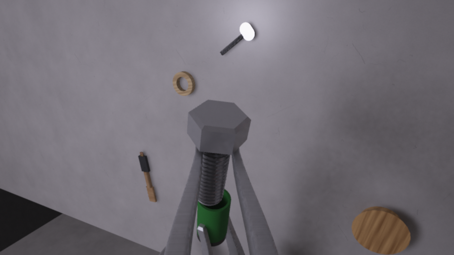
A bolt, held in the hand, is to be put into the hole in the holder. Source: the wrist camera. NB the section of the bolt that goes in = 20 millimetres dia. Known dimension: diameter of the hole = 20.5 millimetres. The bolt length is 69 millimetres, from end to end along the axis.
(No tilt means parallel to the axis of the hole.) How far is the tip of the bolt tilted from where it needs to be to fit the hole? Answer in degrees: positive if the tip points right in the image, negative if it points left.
-2.9°

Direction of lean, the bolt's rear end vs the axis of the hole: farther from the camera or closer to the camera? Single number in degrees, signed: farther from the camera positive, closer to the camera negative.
+0.1

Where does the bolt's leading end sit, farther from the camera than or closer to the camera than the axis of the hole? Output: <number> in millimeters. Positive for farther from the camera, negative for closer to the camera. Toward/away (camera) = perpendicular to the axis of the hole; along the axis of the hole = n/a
-4.7

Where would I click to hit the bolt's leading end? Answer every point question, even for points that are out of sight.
(208, 195)

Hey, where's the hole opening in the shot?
(214, 198)

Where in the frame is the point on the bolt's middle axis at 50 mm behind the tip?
(216, 139)

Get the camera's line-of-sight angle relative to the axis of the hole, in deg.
40.5°

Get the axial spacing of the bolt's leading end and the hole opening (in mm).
8.3 mm

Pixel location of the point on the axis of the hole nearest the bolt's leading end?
(215, 190)

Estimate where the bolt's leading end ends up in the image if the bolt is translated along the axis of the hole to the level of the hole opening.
(208, 202)
